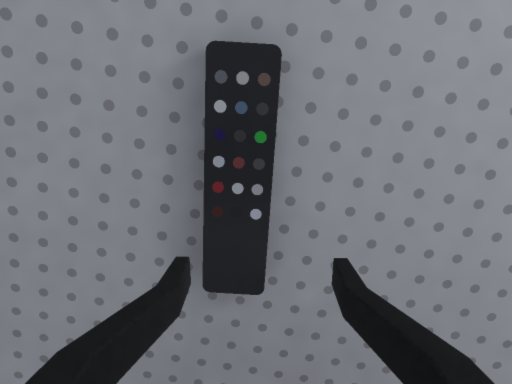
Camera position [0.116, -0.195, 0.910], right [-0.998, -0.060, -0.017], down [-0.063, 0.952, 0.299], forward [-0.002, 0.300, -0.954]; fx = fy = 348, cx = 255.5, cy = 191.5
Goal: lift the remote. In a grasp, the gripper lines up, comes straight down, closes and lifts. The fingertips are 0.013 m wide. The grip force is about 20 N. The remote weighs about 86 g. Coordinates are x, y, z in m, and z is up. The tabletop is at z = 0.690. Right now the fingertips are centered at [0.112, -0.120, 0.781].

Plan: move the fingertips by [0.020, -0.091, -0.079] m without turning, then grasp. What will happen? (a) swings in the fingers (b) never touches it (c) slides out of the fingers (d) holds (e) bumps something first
d

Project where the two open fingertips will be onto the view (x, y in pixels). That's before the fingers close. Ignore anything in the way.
[182, 49] and [289, 49]

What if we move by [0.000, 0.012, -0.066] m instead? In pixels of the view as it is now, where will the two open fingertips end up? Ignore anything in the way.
[211, 232] and [308, 232]

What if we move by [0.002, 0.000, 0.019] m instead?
[174, 297] and [337, 299]

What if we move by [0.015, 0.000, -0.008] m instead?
[159, 259] and [294, 260]
